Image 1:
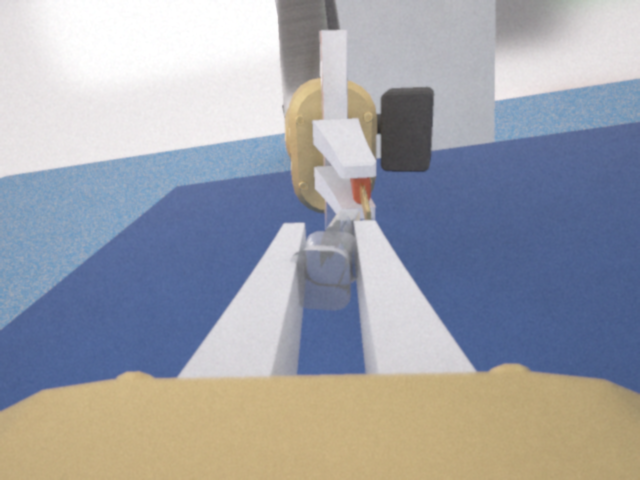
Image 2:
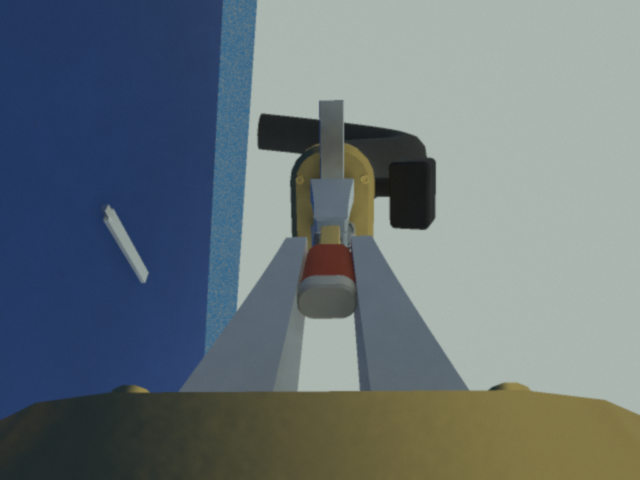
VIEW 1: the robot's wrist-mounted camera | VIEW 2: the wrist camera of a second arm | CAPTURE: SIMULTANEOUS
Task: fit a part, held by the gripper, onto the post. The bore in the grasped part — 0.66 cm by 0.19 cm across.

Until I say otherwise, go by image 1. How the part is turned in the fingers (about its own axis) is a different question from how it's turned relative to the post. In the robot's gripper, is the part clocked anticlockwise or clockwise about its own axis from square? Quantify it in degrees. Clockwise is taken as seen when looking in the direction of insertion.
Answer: 1° clockwise

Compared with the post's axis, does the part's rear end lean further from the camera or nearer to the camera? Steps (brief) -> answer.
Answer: Leading end at (350, 226)
30 mm back along its center line: (330, 260)
If it were straight, that would be at (355, 274)
The difference has a component of 16.1 px nearer to the camera
At about 3.92 px/mm, that's 16.1 / 3.92 = 4.1 mm
Its rear end leans asin(4.1 / 30) = 8° that way, so its leading end points further from the camera
Answer: Nearer

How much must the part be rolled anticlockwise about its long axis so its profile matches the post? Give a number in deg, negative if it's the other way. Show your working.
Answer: Across its leading end, its midline runs from (340, 226) to (360, 226)
Matched to the post, that would run from (340, 225) to (360, 226)
So it's rolled about 1° anticlockwise
Answer: -1

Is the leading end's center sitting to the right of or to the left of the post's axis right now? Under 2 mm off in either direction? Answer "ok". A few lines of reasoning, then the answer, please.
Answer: Leading end at (350, 226), post at (368, 220)
Gap along the axis ≈ 2.3 mm
Pushed straight on, it lands at (350, 223)
Its miss has a component of 19.1 px to the left
Scale that way ≈ 3.36 px/mm
Offset = 19.1 / 3.36 = 5.7 mm
Answer: Left

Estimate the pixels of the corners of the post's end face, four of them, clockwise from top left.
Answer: (366, 211), (371, 211), (371, 230), (366, 230)

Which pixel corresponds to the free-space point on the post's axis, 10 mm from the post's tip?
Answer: (371, 233)

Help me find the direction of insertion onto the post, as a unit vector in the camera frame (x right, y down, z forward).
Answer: [0.03, -0.39, 0.92]

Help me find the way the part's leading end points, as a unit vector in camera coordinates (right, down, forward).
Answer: [0.22, -0.29, 0.93]

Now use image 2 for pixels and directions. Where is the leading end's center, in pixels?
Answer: (328, 242)

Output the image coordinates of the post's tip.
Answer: (330, 227)

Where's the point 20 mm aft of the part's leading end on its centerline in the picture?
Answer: (335, 238)

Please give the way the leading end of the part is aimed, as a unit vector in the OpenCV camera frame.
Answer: [-0.15, 0.07, -0.99]

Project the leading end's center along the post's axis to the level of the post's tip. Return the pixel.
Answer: (328, 244)

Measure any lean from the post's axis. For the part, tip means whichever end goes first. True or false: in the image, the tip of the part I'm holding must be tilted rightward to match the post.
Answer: True

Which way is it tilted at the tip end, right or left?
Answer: left

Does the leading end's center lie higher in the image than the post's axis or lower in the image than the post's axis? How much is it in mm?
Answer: 5.7 mm lower

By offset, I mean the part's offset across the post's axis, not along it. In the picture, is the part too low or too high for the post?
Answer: It's too low in the picture.
